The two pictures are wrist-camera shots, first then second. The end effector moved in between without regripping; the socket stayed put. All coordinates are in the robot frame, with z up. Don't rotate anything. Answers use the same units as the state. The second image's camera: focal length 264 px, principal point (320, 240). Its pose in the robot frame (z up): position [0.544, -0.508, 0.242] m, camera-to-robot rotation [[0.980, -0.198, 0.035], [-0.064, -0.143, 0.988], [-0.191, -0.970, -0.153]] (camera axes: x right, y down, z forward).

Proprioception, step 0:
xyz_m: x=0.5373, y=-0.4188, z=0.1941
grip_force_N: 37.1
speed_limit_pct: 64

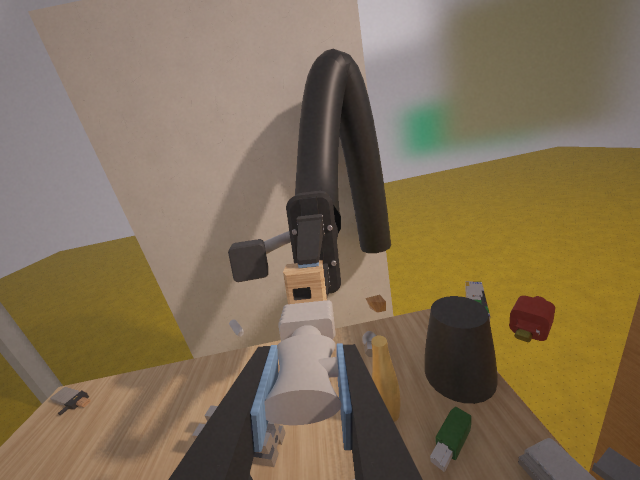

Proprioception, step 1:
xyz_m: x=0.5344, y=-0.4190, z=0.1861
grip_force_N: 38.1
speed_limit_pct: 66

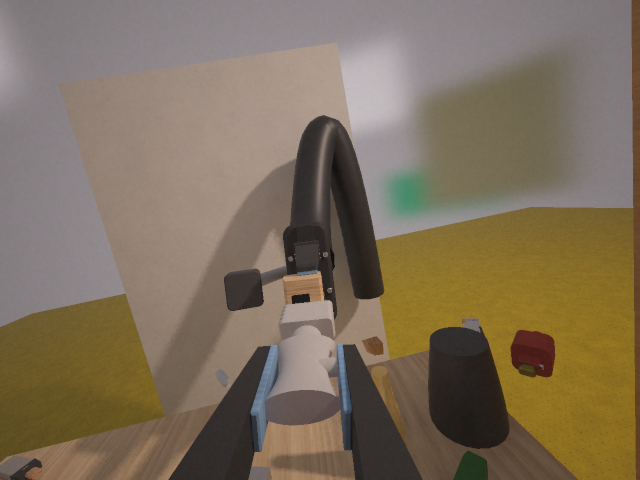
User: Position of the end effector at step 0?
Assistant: x=0.5373, y=-0.4188, z=0.1941
